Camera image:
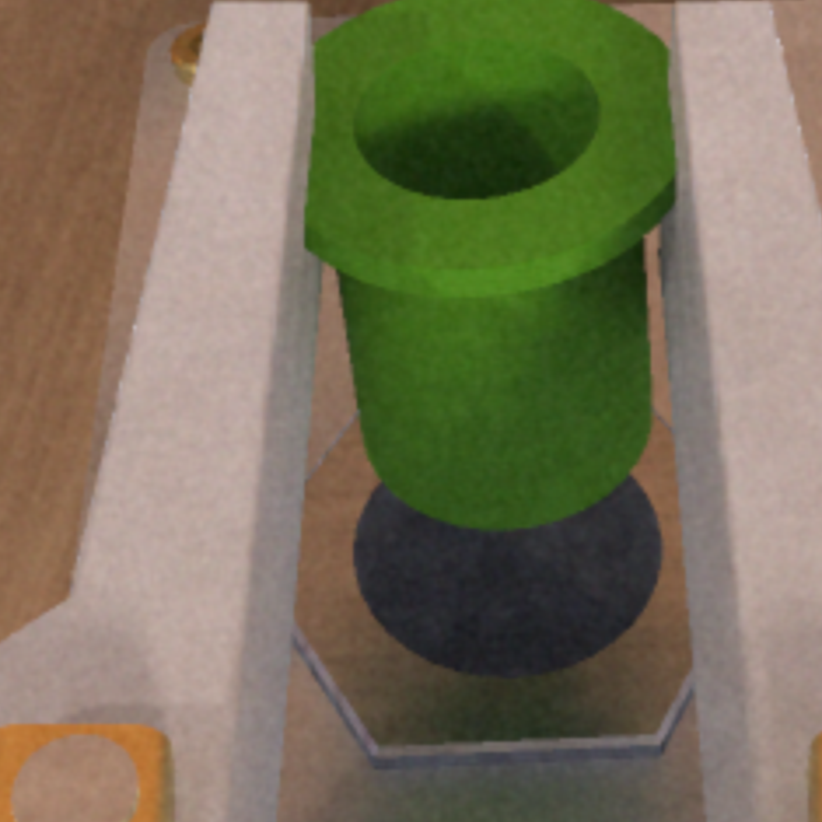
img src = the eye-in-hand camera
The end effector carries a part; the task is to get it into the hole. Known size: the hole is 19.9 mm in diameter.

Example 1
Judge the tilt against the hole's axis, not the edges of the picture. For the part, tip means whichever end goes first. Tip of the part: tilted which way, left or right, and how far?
3° to the right
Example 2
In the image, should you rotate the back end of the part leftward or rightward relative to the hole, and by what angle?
Rightward, 3°
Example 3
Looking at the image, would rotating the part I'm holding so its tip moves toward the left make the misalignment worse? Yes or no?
No
